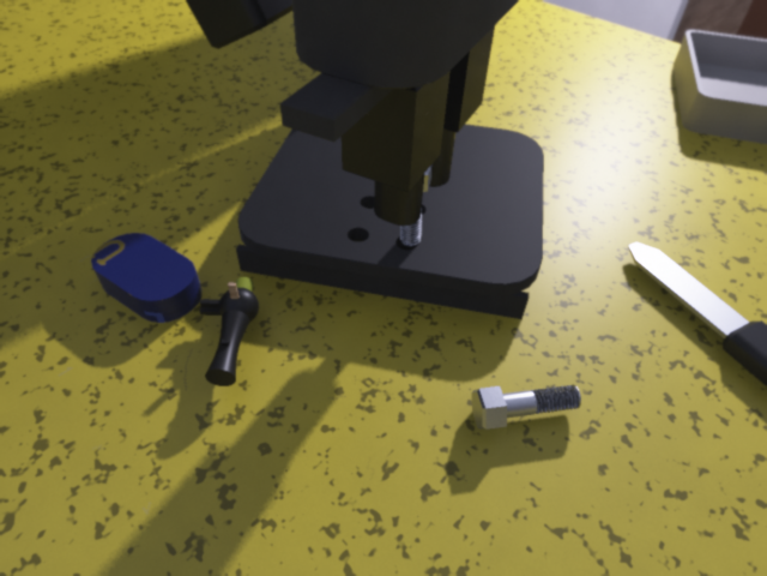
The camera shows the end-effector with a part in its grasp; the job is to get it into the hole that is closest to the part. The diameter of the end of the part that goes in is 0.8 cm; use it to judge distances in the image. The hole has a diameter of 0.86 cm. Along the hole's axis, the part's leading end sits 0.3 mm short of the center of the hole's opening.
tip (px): [410, 239]
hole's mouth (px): [406, 242]
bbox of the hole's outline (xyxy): [395, 235, 418, 250]
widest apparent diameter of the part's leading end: 20 px
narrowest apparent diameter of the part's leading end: 13 px
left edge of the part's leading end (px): [400, 239]
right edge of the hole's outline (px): [418, 243]
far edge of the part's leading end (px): [411, 233]
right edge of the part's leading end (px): [420, 239]
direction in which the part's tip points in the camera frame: [0.02, 0.70, 0.71]
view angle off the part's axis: 49.4°
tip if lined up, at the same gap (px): [406, 241]
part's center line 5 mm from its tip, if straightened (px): [411, 229]
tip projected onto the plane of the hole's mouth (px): [410, 240]

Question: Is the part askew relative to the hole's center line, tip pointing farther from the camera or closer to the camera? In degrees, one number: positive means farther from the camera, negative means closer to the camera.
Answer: -0.4

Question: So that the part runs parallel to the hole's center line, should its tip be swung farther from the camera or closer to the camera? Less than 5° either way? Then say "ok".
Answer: ok

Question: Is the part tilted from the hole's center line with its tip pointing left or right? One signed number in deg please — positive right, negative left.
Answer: 2.7

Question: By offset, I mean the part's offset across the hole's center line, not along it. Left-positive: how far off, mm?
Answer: -1 mm

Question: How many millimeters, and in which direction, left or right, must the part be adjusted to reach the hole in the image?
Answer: 1 mm, left
